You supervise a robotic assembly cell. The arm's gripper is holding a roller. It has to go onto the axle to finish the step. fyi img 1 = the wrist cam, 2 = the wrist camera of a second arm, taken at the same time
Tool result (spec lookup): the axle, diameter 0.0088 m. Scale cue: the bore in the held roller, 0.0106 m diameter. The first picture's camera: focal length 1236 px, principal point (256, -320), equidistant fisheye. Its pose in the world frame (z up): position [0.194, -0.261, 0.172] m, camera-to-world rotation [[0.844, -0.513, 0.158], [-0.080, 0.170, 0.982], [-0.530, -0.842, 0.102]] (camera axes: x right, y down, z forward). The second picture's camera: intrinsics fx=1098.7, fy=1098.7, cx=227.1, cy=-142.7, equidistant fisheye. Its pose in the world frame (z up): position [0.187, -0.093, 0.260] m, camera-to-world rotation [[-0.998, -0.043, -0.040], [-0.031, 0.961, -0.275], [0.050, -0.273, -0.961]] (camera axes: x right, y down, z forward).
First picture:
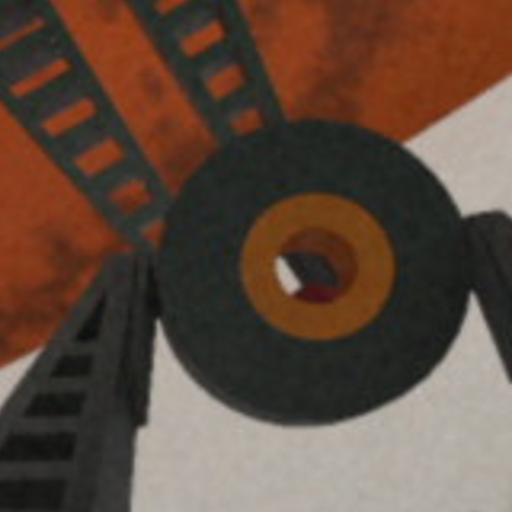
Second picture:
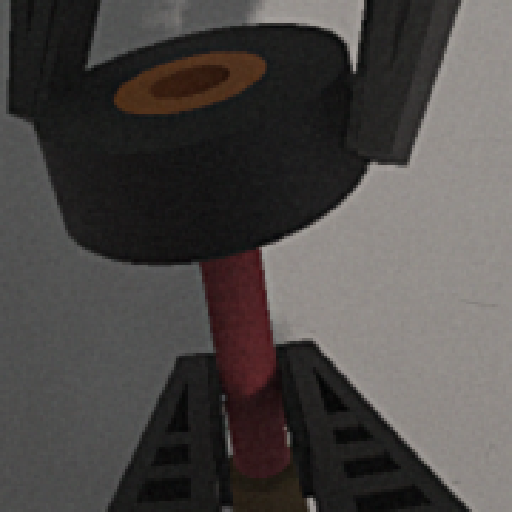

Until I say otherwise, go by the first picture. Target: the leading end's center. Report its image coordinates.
(302, 286)
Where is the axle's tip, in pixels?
(314, 312)
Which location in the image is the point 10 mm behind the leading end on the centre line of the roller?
(311, 273)
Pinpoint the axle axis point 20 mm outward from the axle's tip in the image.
(319, 290)
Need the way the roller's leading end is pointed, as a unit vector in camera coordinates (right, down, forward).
[-0.09, 0.62, 0.78]
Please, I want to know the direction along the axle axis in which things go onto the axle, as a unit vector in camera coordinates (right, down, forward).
[0.01, 0.61, 0.79]
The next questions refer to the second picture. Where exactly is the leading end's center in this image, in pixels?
(217, 186)
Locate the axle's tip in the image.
(221, 199)
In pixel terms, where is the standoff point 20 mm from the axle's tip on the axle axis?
(200, 65)
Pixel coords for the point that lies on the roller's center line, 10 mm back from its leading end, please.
(199, 119)
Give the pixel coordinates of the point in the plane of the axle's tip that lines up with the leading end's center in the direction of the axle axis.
(220, 212)
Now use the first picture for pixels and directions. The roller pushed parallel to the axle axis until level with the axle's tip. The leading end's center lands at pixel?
(301, 290)
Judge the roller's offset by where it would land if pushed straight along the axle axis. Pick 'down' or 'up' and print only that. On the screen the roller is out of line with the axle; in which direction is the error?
up
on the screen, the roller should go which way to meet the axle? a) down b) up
a
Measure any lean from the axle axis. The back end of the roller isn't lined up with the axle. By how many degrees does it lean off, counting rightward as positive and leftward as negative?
+6°
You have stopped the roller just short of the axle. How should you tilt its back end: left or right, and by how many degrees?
Left, 6°
